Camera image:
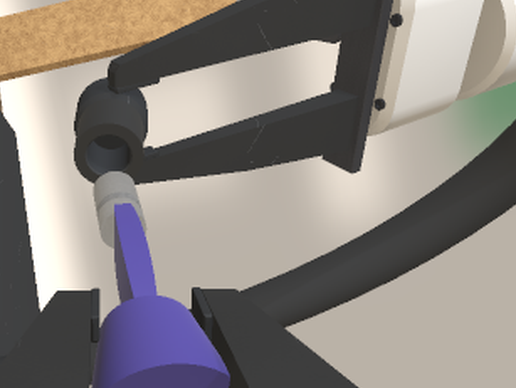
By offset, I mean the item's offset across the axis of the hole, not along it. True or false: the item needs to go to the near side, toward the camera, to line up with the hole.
False

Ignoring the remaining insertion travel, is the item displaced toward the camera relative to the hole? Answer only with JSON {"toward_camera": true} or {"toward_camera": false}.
{"toward_camera": true}

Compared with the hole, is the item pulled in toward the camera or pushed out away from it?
Pulled in

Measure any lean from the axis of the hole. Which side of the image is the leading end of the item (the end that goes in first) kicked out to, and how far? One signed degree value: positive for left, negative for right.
8°

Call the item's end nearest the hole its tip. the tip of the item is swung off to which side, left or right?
left

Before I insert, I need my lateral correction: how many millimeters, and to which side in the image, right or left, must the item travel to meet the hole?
2.2 mm, left
